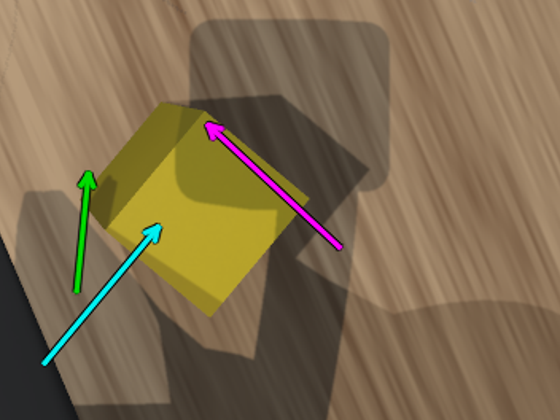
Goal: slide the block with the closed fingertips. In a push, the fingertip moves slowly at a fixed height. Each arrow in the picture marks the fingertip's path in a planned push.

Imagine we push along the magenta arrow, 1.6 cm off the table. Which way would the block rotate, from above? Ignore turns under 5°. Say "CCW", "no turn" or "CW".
CCW
